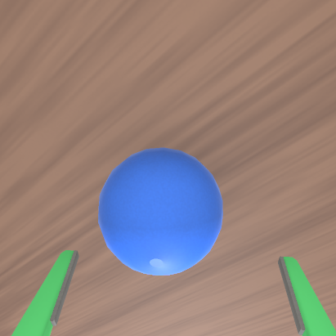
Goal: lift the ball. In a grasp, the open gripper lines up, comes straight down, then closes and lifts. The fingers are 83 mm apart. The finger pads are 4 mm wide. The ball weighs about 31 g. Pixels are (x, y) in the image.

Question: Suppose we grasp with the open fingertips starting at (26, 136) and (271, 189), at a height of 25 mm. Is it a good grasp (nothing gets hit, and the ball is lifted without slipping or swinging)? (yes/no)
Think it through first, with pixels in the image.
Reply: Way in: clear.
The fingers overlap it by 10 mm from their tips.
They only catch its edge, so the first finger pushes it aside.
Answer: no
